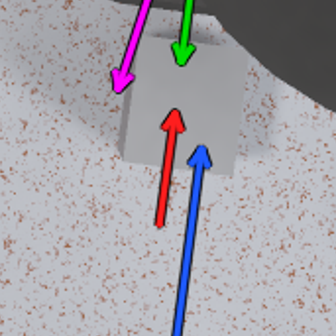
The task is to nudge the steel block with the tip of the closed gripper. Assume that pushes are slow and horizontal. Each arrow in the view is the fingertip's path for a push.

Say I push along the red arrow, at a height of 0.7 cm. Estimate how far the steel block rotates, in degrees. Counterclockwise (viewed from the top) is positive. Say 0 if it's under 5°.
0
